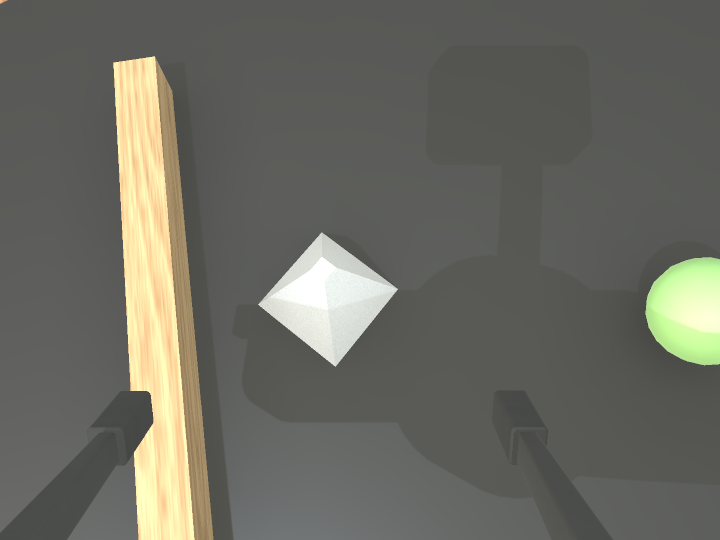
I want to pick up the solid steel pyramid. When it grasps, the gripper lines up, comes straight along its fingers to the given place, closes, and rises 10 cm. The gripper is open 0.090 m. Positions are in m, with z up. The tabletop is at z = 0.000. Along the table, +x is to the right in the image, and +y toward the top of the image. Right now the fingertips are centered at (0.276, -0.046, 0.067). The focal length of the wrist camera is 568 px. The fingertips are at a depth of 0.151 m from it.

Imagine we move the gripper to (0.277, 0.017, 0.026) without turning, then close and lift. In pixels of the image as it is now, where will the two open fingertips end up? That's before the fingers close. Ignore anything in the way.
(213, 241) and (457, 241)

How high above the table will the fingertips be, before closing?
0.026 m

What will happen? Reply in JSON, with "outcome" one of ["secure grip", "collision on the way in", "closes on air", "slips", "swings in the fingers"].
{"outcome": "slips"}
